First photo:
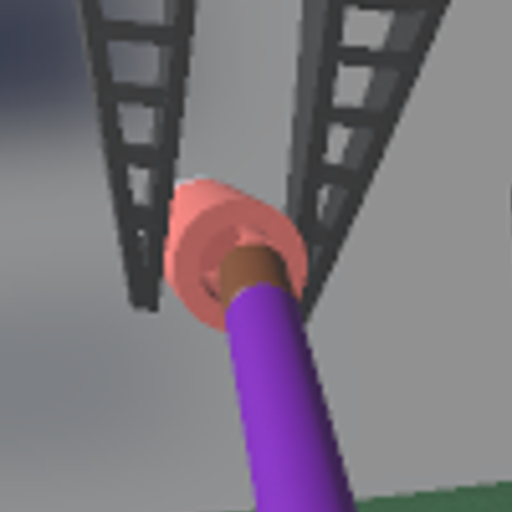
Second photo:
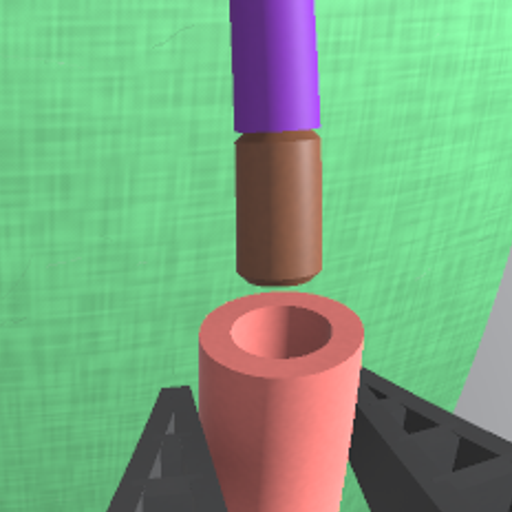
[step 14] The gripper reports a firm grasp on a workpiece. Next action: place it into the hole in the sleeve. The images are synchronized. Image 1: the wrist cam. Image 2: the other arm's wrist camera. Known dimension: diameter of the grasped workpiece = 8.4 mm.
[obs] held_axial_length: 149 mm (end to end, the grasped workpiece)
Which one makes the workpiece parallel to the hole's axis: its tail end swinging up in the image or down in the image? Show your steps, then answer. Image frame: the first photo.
Leading end at [252, 272]
50 mm back along its center line: [296, 466]
If it were straight, that would be at [336, 340]
The difference has a component of 128.2 px down in the image
At about 10.85 px/mm, that's 128.2 / 10.85 = 11.8 mm
Its tail end leans asin(11.8 / 50) = 14° that way, so its leading end points up in the image
Answer: Up

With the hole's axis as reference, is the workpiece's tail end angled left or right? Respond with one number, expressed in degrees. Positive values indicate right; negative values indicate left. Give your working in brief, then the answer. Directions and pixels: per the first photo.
Leading end at [252, 272]
50 mm back along its center line: [296, 466]
If it were straight, that would be at [336, 340]
The difference has a component of 34.3 px left
At about 10.92 px/mm, that's 34.3 / 10.92 = 3.1 mm
Its tail end leans asin(3.1 / 50) = 4° that way, so its leading end points right
Answer: -4

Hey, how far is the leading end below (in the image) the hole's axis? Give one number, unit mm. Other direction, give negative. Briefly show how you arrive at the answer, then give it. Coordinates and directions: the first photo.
Leading end at [252, 272], hole at [240, 266]
Gap along the axis ≈ 6.3 mm
Pushed straight in, it lands at [244, 266]
Its miss has a component of 0.2 px up in the image
Scale that way ≈ 8.02 px/mm
Offset = 0.2 / 8.02 = 0.0 mm
Answer: 0.0

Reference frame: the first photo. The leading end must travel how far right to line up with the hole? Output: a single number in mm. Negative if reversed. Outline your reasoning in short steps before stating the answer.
Leading end at [252, 272], hole at [240, 266]
Gap along the axis ≈ 6.3 mm
Pushed straight in, it lands at [244, 266]
Its miss has a component of 4.1 px right
Scale that way ≈ 8.0 px/mm
Offset = 4.1 / 8.0 = 0.5 mm
Answer: -0.5
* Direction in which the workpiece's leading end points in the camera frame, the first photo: [0.04, -0.22, 0.97]
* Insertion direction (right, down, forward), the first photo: [-0.03, 0.01, 1.00]
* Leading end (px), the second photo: [279, 279]
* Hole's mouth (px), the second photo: [281, 330]
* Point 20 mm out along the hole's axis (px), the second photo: [286, 147]
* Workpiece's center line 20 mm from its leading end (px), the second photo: [275, 77]
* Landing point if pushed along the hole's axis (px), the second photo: [277, 331]
